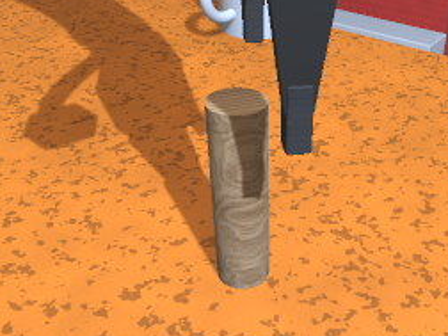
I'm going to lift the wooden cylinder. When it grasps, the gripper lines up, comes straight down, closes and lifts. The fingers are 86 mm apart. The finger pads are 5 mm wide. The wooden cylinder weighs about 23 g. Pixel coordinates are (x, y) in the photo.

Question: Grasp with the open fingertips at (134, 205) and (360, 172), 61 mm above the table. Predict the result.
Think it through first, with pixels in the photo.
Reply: Way in: clear.
Between the pads: nothing. They close 8 mm to the side of it.
Answer: The fingers miss it, and close on air.
